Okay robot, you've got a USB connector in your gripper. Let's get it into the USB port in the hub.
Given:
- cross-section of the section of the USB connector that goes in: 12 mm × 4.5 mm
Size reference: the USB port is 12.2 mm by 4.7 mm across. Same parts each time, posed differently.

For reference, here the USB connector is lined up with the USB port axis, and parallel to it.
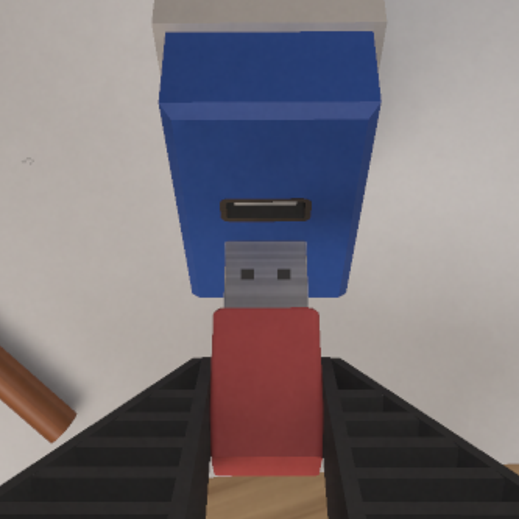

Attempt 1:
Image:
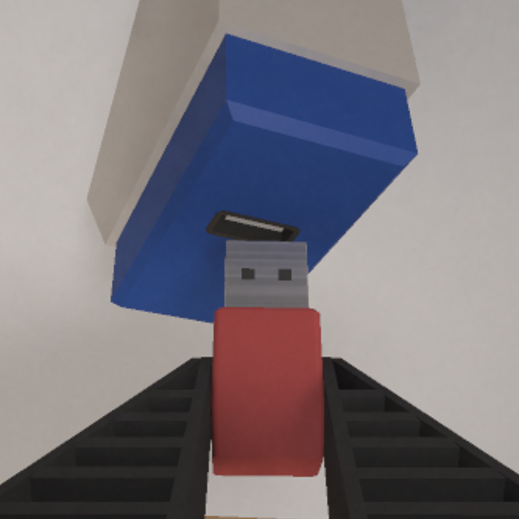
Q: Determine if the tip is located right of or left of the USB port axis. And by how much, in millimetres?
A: right, 1.9 mm

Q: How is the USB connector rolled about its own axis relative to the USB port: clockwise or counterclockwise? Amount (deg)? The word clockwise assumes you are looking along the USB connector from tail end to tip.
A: counterclockwise, 22°

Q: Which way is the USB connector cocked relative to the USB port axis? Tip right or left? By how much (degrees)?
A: right, 2°

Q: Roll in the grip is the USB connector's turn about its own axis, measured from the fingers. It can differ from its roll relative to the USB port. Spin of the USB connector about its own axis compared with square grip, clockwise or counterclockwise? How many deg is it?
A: clockwise, 2°
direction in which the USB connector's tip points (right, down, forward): [0.00, -0.82, 0.57]

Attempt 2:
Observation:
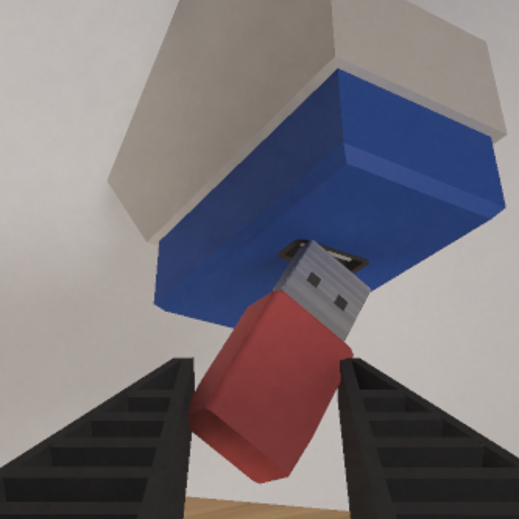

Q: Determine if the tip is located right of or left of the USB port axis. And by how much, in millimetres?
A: right, 1.6 mm

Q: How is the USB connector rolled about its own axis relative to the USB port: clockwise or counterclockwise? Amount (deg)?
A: counterclockwise, 3°

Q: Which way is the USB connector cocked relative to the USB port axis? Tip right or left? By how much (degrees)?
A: right, 27°

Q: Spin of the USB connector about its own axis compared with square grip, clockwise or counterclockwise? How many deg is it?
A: clockwise, 32°
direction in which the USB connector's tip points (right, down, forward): [0.47, -0.64, 0.61]

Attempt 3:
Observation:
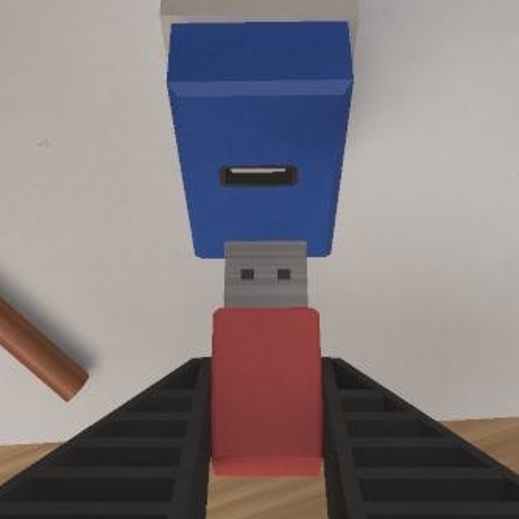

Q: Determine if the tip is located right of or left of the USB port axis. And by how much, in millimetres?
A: right, 1.1 mm

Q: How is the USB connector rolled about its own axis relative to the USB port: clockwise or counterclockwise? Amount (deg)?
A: 0°

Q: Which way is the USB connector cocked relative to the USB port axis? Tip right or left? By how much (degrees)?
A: 0°

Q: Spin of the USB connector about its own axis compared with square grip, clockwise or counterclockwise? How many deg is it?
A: 0°
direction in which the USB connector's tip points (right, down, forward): [0.00, -0.82, 0.57]

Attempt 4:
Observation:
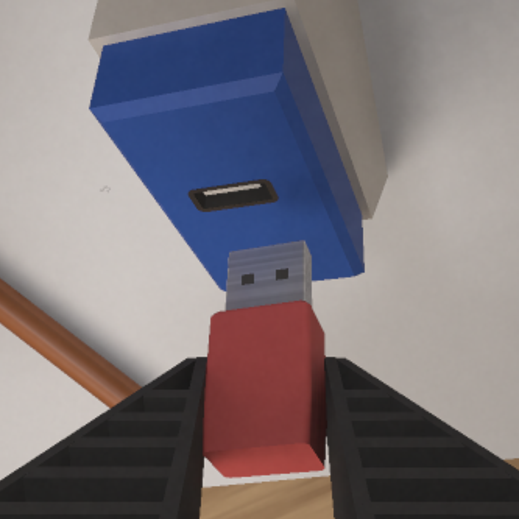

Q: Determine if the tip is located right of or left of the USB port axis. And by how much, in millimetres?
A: right, 6.4 mm

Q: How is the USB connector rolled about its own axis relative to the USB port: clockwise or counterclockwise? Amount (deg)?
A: 0°

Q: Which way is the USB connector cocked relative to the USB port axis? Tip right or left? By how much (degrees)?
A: 0°

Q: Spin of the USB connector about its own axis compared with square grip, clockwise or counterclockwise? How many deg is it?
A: counterclockwise, 17°
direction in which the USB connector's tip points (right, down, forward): [0.03, -0.75, 0.65]

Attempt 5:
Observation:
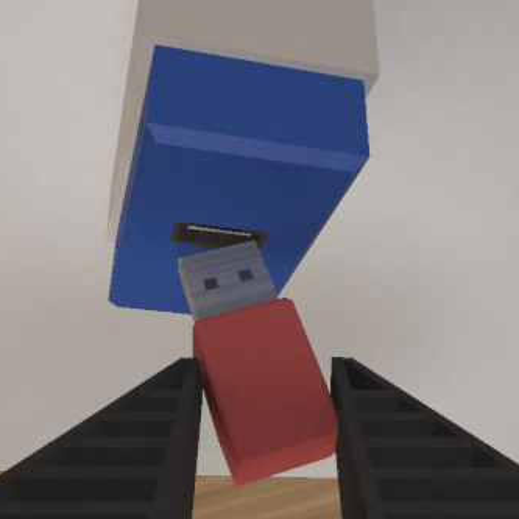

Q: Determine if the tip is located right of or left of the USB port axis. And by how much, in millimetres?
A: left, 0.2 mm

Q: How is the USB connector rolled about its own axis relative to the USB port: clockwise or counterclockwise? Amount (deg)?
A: counterclockwise, 9°

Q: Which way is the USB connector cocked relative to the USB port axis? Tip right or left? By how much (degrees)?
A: left, 19°

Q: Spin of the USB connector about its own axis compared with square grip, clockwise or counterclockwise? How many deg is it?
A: clockwise, 5°
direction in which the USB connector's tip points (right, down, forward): [-0.31, -0.75, 0.59]

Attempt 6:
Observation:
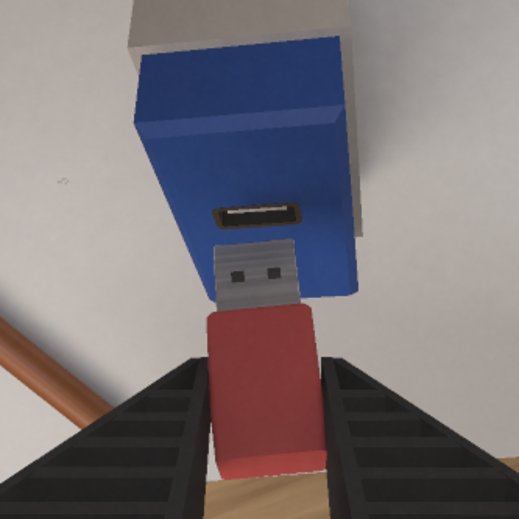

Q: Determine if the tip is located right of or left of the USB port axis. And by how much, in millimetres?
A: left, 0.5 mm

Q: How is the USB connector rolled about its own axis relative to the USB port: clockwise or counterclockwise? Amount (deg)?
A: clockwise, 5°

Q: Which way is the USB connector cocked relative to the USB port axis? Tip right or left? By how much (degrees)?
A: left, 5°

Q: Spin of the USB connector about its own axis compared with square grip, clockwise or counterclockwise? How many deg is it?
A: counterclockwise, 3°
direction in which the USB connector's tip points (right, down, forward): [-0.08, -0.81, 0.59]
